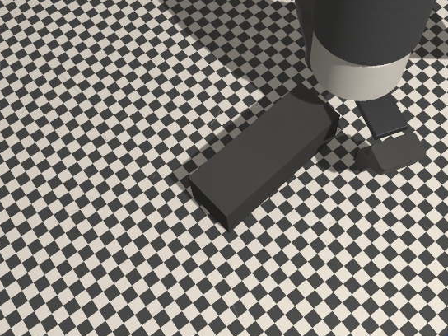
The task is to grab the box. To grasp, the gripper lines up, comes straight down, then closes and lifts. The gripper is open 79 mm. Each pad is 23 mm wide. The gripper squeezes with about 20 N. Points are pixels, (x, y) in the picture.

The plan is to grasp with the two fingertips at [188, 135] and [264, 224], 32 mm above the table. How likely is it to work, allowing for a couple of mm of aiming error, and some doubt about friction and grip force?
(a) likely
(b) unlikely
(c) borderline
c
